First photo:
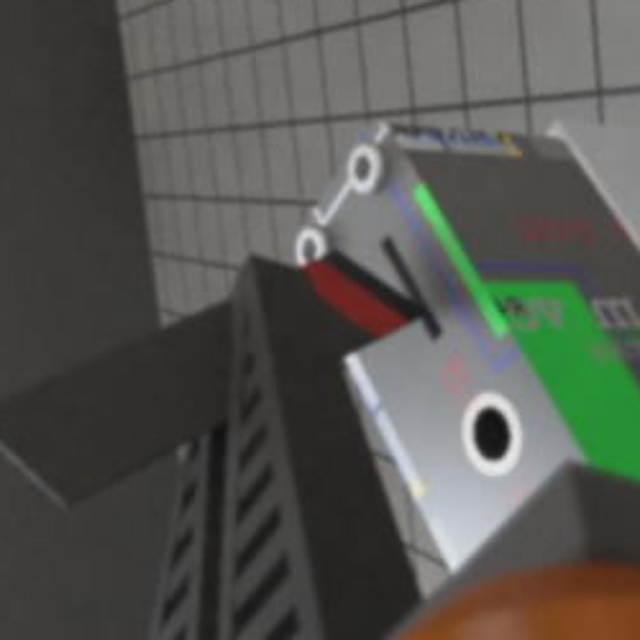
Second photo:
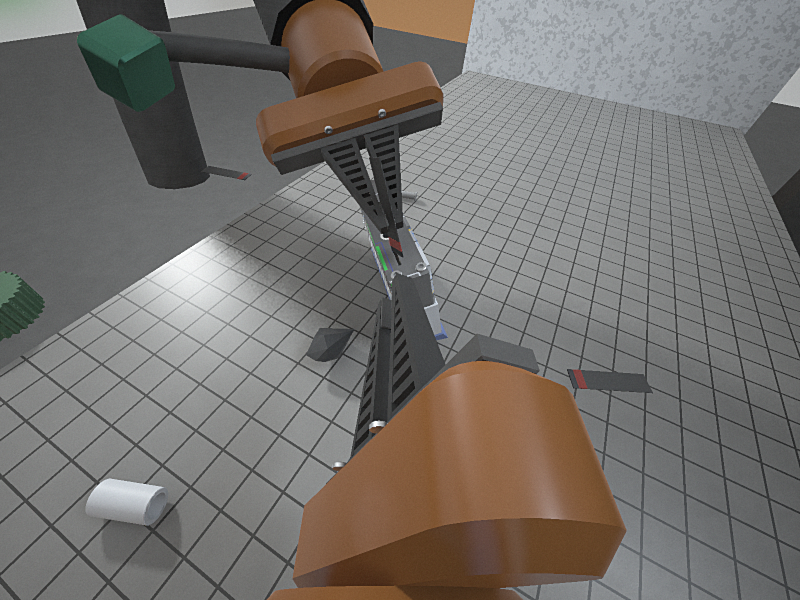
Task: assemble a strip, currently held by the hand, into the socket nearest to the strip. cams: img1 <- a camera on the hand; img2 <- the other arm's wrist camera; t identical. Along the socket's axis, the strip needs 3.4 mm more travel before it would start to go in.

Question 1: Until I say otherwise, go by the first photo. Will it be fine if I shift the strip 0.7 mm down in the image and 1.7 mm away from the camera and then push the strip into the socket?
No. That move goes the wrong way. Tilt the strip's tail end 17° up in the image and 12° away from the camera, pivoting on its tip. Turn it 14° clockwise, as seen from its tail end. Shift the strip 0.7 mm down in the image and 1.7 mm toward the camera. Then guide it straight in.
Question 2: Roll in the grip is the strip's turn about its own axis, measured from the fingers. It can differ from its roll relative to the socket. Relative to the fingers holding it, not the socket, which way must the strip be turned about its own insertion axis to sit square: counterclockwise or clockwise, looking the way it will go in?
Clockwise
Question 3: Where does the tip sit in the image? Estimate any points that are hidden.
(380,281)
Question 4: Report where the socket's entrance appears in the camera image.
(410,286)
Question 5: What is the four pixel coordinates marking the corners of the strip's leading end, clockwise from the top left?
(337,248), (427,310), (425,315), (335,254)
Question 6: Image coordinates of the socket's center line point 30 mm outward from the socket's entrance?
(204,288)
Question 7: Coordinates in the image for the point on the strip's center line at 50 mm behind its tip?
(74,431)
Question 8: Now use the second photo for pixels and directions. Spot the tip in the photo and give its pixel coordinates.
(397,254)
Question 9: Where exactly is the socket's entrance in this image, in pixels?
(396,256)
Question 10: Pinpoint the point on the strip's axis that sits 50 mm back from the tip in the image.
(377,171)
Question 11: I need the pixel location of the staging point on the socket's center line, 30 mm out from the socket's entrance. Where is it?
(387,219)
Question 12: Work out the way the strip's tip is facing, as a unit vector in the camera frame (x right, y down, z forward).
[0.22, 0.83, 0.50]
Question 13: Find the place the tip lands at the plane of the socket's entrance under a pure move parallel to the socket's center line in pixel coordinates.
(398,257)
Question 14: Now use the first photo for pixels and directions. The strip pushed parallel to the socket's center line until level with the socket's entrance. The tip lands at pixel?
(401,281)
